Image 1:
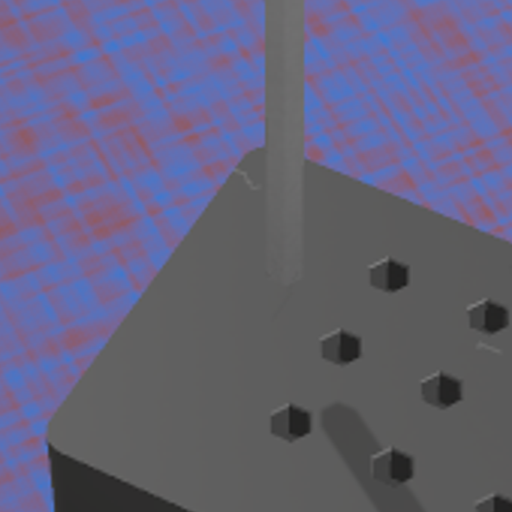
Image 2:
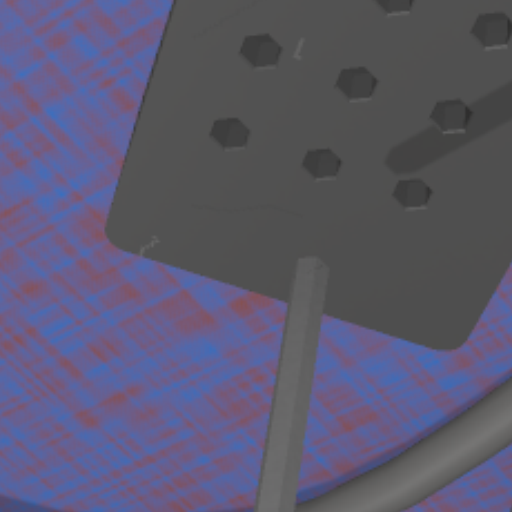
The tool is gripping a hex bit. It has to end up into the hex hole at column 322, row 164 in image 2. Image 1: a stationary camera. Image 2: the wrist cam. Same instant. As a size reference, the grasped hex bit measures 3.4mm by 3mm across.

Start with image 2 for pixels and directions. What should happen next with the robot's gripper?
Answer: Shift the hex bit 4.9 mm toward the camera. Then slide it straight in.
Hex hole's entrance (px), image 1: (340, 347)
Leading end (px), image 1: (284, 271)
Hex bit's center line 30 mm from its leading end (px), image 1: (284, 20)
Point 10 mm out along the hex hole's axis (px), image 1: (342, 273)
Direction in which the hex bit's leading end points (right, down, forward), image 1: [-0.03, 0.61, 0.79]
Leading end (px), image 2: (311, 268)
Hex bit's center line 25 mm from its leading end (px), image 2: (280, 467)
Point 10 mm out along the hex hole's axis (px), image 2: (311, 233)
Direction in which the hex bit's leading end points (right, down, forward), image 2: [0.12, -0.73, 0.67]
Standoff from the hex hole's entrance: 9.1 mm
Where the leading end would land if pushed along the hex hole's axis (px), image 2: (321, 206)
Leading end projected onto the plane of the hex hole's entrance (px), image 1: (284, 338)
